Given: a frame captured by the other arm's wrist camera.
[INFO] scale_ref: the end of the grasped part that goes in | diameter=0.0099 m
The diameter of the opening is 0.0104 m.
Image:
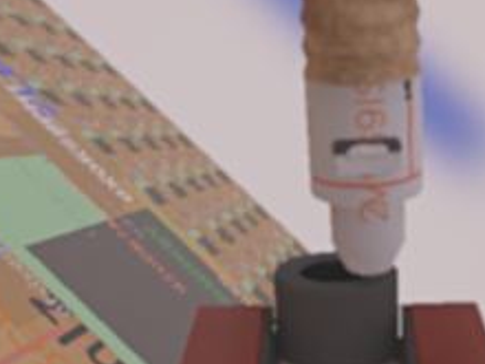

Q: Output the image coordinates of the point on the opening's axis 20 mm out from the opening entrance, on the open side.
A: [332, 130]
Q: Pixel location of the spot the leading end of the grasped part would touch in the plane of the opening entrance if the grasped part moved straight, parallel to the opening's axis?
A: [369, 282]
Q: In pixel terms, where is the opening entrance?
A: [335, 269]
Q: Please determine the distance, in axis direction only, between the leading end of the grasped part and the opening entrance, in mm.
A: 3
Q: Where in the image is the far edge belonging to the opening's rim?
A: [336, 257]
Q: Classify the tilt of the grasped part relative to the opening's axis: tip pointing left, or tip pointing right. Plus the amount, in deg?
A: 1° right
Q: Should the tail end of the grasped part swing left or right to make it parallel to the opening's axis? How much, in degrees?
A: 1° right
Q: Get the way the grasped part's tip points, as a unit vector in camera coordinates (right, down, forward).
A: [0.06, 0.96, 0.29]
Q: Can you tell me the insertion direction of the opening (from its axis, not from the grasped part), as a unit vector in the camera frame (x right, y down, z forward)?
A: [0.03, 0.98, 0.20]
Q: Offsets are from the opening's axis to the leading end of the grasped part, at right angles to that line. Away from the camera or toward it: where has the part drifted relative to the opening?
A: Toward it
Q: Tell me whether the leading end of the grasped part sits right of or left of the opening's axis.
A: right
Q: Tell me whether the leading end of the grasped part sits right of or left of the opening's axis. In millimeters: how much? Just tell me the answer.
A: 5 mm right
